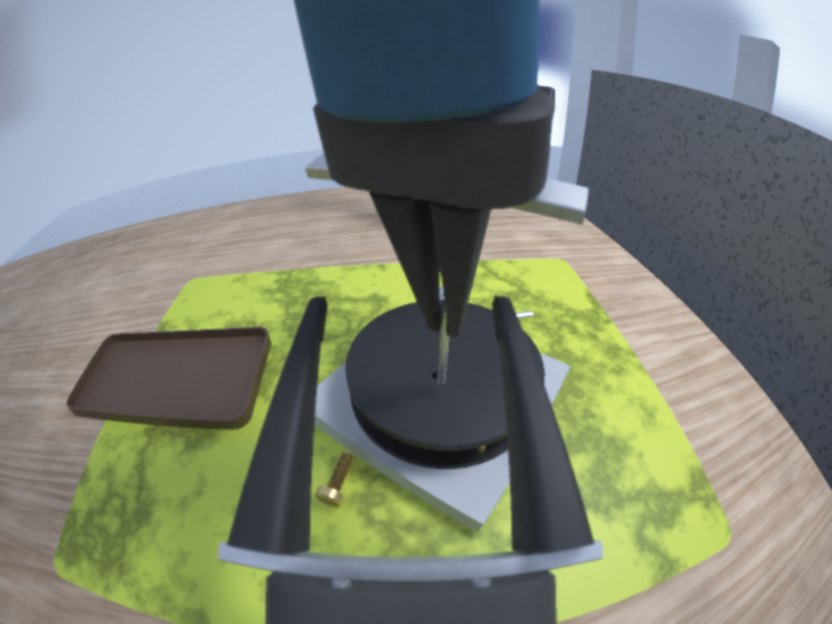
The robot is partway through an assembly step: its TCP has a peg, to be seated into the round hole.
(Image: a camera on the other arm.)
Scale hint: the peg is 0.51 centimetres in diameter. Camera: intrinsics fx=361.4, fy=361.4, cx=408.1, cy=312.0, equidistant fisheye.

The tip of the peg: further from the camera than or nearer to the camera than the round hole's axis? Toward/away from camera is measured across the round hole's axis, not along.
Nearer

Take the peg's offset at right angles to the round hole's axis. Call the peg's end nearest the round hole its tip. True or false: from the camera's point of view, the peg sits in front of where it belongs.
True
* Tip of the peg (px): (441, 381)
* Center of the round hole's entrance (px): (436, 375)
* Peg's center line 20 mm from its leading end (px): (442, 359)
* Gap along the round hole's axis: 0.91 cm
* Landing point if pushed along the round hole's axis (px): (440, 390)
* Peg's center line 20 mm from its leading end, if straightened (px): (442, 359)
